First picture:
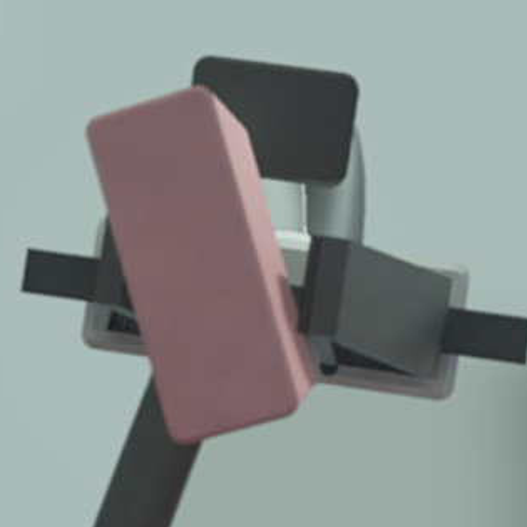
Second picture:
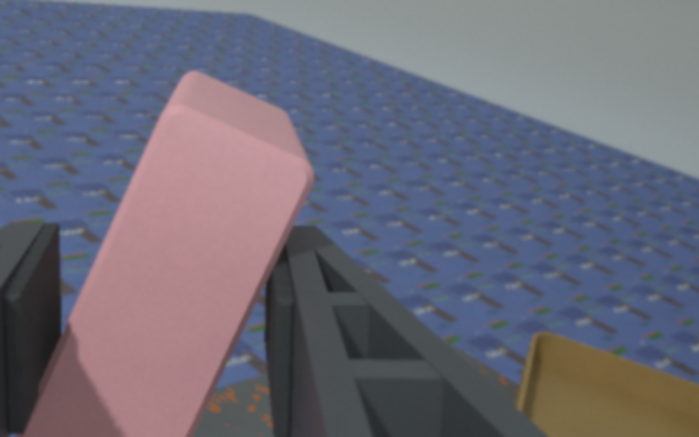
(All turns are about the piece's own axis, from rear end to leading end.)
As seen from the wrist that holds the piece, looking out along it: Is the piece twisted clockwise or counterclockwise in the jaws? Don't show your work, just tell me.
clockwise
